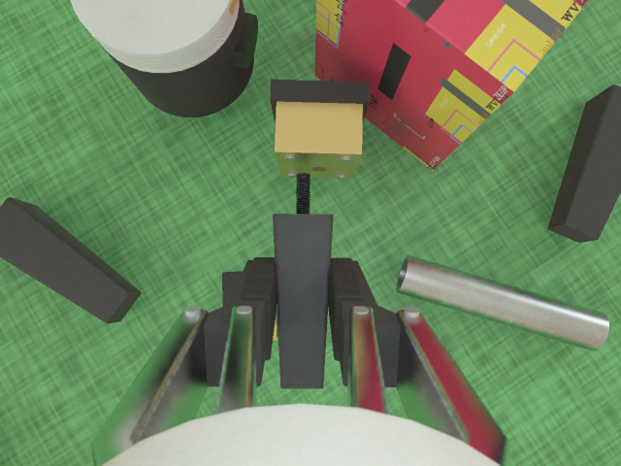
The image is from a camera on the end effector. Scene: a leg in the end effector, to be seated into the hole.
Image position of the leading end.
[303, 174]
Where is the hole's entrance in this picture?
[319, 169]
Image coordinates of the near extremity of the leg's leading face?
[303, 172]
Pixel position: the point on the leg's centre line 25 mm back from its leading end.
[302, 235]
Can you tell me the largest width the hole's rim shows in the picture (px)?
17
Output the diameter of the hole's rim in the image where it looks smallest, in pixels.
4
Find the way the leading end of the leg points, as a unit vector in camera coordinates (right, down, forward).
[0.00, -0.99, 0.11]
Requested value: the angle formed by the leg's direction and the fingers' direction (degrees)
67
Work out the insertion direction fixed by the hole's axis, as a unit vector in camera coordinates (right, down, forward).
[0.03, -0.99, 0.11]
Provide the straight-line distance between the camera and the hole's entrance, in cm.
20.7 cm
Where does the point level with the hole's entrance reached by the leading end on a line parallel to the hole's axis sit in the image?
[303, 166]
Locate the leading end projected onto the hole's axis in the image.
[318, 176]
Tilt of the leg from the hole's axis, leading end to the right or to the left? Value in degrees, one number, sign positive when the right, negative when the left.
-1
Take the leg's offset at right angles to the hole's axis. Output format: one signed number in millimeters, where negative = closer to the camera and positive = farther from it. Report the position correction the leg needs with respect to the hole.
3
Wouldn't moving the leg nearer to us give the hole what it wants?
No
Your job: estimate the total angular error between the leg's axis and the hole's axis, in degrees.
1
